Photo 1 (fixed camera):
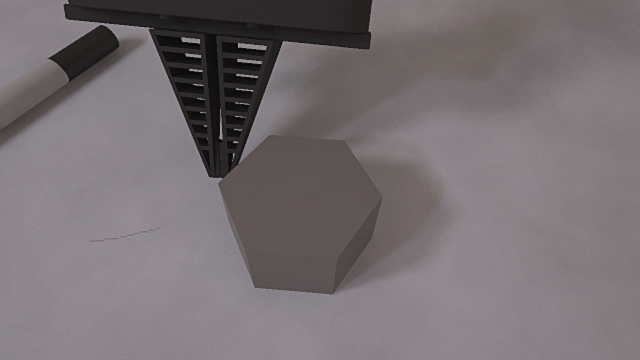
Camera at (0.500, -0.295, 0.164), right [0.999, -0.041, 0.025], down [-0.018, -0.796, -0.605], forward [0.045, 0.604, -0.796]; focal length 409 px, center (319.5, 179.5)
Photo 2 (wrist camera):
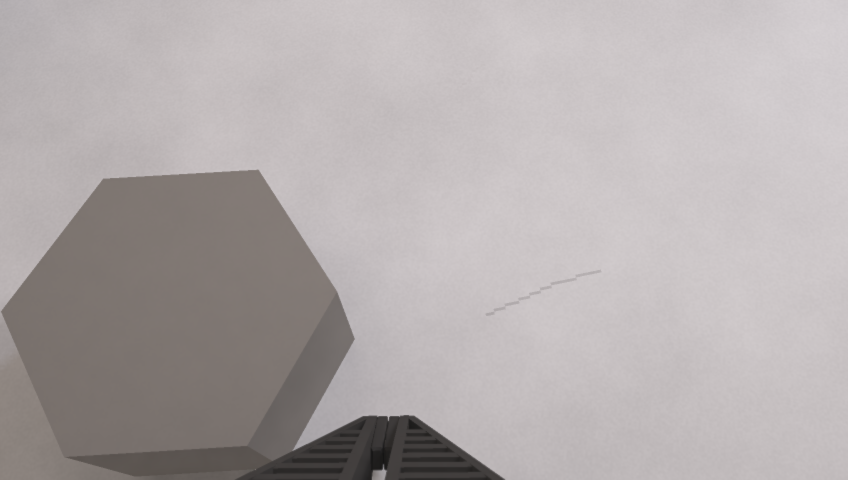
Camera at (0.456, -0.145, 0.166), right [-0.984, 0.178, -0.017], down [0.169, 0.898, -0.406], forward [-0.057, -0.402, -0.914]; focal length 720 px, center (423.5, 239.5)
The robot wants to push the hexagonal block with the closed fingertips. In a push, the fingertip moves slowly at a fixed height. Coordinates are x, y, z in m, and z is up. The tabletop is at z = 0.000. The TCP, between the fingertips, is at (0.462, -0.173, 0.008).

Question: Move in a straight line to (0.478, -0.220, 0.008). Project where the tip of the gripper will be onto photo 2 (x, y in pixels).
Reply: (289, 240)

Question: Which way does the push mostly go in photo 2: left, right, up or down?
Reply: up

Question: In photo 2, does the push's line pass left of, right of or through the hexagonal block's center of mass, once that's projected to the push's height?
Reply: Right of it

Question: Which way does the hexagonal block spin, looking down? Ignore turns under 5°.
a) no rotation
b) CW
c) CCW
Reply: c

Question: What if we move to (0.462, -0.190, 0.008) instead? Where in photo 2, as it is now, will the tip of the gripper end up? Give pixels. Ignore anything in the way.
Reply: (376, 347)

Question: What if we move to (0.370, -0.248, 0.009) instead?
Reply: (688, 73)

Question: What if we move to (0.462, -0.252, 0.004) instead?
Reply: (342, 129)
